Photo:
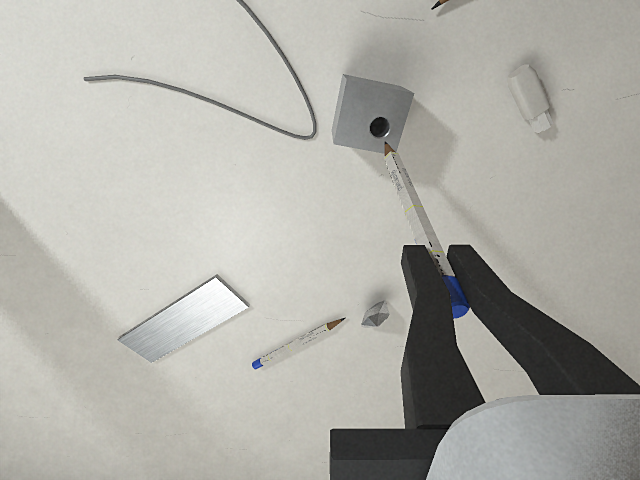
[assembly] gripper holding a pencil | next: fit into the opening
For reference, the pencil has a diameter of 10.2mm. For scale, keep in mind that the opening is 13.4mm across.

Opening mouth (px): (379, 127)
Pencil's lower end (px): (385, 142)
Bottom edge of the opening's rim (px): (378, 137)
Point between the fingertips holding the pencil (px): (435, 254)
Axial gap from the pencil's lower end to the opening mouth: 4.5 mm
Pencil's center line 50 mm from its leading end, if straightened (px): (400, 165)
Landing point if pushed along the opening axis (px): (383, 140)

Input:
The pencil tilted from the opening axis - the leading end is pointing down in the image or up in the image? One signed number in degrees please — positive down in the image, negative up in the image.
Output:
-11

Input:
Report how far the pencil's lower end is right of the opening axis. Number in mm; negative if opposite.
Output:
3.6

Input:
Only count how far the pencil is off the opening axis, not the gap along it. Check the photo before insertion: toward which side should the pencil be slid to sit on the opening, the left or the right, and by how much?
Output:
The left, 3.6 mm

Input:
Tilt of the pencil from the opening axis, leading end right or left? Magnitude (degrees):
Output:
Left, 2 degrees

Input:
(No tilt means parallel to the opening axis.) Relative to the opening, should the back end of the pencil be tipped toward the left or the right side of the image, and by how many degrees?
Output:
Toward the left side, 2 degrees

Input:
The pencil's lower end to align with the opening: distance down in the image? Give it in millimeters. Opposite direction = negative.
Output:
-8.5

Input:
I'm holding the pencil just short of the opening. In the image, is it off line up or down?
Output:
down
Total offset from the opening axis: 9.2 mm
